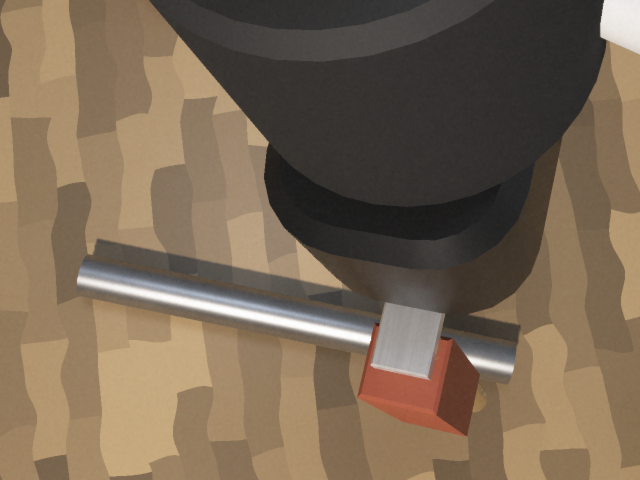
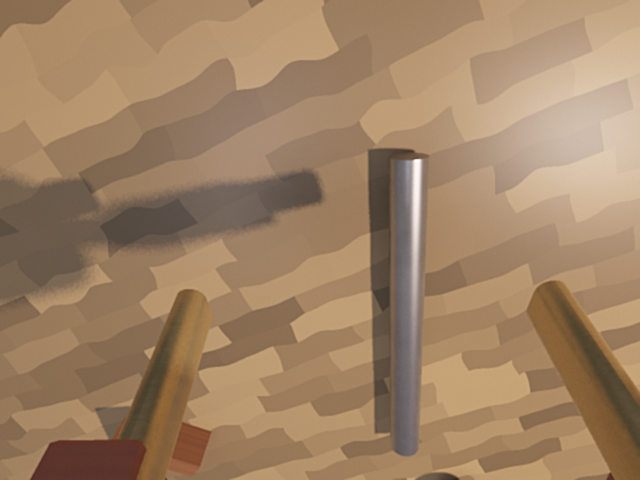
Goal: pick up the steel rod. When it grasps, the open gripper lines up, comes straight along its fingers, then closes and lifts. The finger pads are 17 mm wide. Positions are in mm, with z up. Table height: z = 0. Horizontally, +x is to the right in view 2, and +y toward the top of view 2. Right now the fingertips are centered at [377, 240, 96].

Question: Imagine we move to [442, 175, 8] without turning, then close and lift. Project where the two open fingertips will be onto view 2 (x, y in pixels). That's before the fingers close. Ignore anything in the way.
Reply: [375, 320] and [548, 317]

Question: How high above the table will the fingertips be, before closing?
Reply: 8 mm

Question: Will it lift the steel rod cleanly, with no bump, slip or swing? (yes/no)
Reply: yes

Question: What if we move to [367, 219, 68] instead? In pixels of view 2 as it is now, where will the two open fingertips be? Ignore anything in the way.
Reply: [210, 313] and [461, 308]

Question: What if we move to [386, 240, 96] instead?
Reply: [239, 307] and [560, 300]
